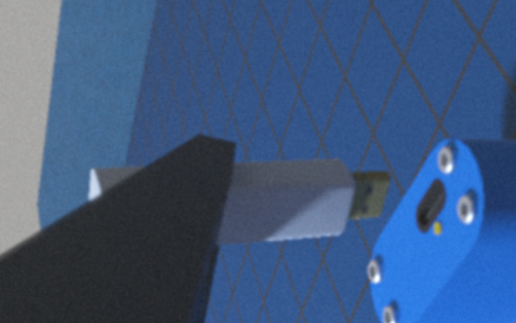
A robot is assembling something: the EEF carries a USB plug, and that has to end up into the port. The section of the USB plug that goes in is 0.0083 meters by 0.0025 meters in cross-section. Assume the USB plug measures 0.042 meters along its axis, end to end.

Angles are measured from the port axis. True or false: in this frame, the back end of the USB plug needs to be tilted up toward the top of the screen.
True
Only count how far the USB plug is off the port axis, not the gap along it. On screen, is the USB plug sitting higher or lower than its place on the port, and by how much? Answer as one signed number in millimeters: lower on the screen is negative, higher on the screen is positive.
+2.1 mm
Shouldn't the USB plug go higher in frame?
No
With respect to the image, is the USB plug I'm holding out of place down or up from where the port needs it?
up
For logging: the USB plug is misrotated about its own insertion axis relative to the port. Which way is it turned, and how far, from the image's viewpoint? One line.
counterclockwise 18 degrees
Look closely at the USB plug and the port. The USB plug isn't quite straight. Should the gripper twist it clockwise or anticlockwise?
clockwise
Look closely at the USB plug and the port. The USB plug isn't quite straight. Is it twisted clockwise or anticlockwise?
anticlockwise
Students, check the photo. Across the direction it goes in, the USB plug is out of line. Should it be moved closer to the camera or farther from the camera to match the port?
Farther
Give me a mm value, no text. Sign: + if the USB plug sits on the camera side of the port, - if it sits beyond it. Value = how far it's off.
2.6
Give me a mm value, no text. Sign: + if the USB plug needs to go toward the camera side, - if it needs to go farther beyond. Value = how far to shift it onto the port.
-2.6
